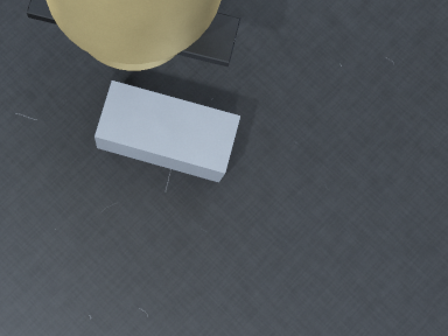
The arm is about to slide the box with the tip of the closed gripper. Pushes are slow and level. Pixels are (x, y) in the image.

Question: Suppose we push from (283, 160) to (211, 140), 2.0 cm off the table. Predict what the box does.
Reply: It slides along with almost no turn.
